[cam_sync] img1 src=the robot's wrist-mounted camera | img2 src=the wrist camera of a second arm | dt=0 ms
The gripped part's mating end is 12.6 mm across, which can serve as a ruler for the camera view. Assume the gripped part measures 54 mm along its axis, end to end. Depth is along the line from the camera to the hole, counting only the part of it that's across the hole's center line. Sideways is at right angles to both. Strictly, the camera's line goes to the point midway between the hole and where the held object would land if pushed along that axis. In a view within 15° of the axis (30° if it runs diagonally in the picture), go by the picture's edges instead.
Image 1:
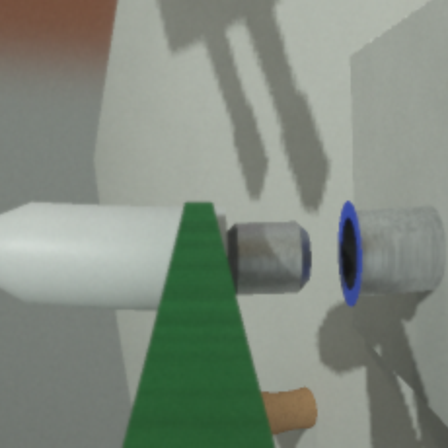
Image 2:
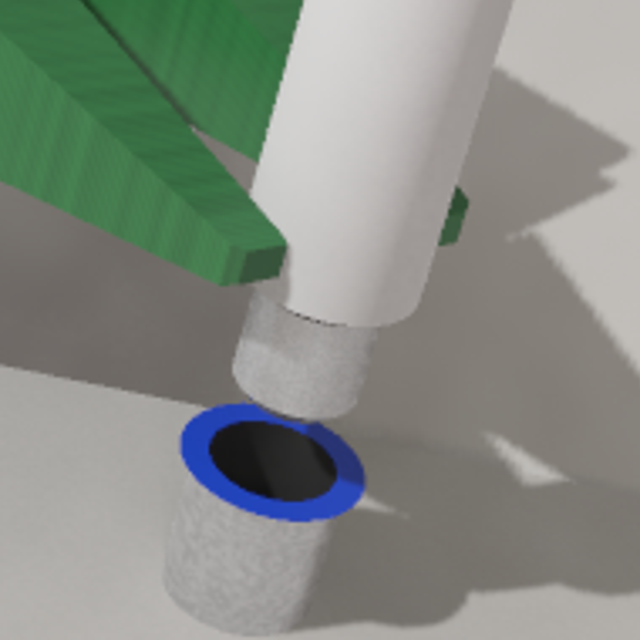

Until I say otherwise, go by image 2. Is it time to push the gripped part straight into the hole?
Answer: Yes. It's lined up and straight, so push it straight in.
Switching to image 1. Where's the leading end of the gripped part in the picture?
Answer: (307, 256)
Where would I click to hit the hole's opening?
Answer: (349, 253)
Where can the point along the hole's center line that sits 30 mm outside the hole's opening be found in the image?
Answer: (174, 258)
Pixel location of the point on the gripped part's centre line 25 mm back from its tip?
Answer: (159, 258)
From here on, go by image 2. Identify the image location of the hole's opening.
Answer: (273, 460)
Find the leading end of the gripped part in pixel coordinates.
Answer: (291, 396)
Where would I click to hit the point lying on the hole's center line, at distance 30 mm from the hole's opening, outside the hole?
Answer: (352, 194)
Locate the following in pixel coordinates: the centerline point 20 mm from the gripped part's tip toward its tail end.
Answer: (344, 218)
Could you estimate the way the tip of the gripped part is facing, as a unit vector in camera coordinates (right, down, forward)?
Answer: [-0.27, 0.91, 0.32]
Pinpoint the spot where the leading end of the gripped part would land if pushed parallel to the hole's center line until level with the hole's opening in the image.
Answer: (272, 459)
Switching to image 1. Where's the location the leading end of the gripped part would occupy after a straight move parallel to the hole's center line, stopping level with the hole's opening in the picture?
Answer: (349, 254)
